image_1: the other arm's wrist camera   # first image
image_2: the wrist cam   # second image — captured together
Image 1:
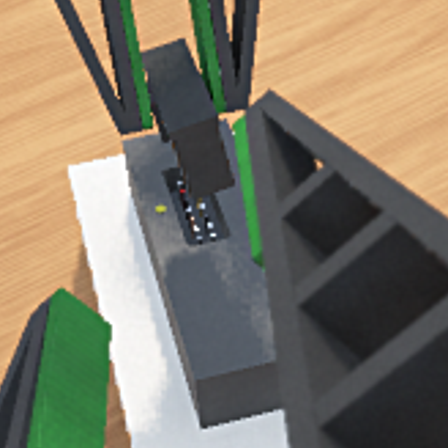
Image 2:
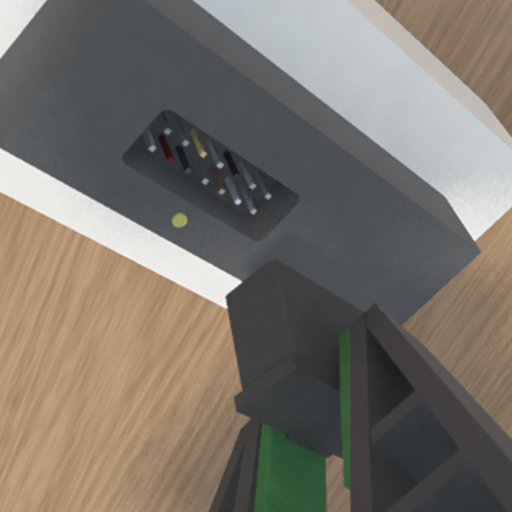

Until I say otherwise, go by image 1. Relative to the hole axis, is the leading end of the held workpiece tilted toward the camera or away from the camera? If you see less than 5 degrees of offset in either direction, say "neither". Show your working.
If it were straight, the held workpiece would be seen about 50° from end-on
It's seen about 50° from end-on
Its back end leans 50 - 50 = 0°
Answer: neither
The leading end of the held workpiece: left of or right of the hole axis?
Right
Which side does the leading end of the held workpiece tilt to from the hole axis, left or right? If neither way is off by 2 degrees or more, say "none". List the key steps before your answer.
Leading end at (198, 154)
10 mm back along its center line: (185, 113)
If it were straight, that would be at (194, 111)
The difference has a component of 9.0 px left
At about 5.53 px/mm, that's 9.0 / 5.53 = 1.6 mm
Its back end leans asin(1.6 / 10) = 9° that way, so its leading end points right
Answer: Right
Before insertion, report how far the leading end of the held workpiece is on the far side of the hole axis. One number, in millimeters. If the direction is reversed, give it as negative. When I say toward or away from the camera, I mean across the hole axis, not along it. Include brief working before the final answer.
Image 1: leading end at (198, 154), hole at (195, 202)
Image 2: leading end at (315, 315), hole at (215, 180)
Let g be the gap along the axis, d the offset away from image 1's camera, and s the offset to the right in image 1
s ≈ 1.6 mm
In image 1 it looks 8.8 mm out along the axis: 0.74 g + 0.67 d = 8.8
In image 2 it looks 19.8 mm out along the axis: 0.62 g - 0.74 d - 0.25 s = 19.8
Solving: g = 20.8 mm, d = -9.9 mm
Answer: -9.9
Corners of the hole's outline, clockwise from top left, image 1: (161, 170), (202, 161), (232, 237), (187, 247)
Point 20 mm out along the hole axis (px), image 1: (187, 126)
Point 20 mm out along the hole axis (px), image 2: (258, 279)
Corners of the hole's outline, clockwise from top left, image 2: (165, 106), (303, 198), (258, 243), (118, 160)
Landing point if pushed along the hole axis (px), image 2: (267, 214)
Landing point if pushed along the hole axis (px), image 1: (206, 234)
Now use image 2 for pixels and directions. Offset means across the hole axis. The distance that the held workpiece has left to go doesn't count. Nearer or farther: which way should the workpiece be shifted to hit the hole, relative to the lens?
Nearer
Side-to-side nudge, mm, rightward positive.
-4.4 mm
